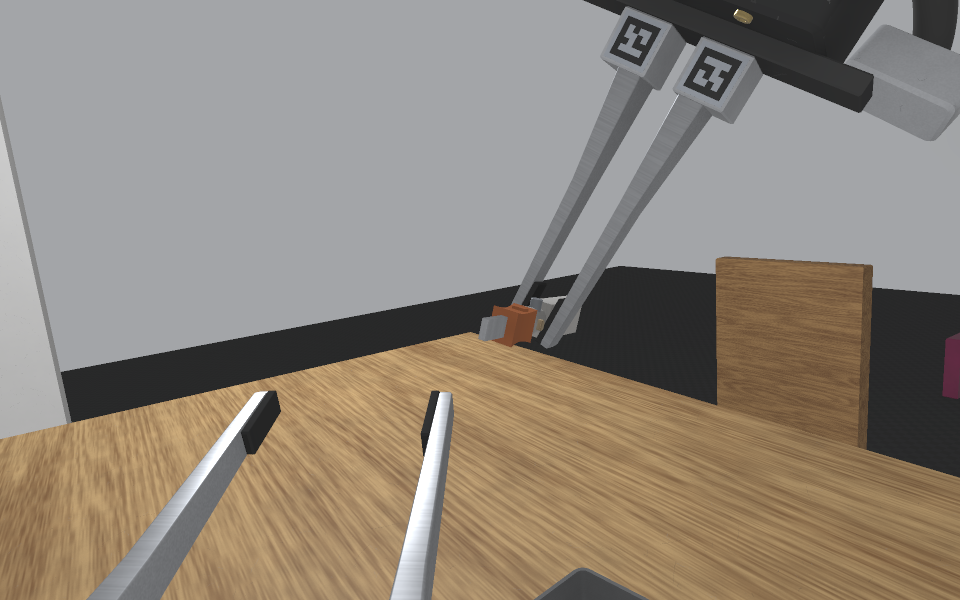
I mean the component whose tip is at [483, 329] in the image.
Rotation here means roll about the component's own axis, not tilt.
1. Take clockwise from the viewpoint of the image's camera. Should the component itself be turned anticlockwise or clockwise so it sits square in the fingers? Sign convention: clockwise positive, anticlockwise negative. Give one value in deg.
+18

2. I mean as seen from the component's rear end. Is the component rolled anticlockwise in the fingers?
no

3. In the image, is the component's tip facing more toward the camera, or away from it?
toward

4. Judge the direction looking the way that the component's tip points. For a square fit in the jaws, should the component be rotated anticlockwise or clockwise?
anticlockwise
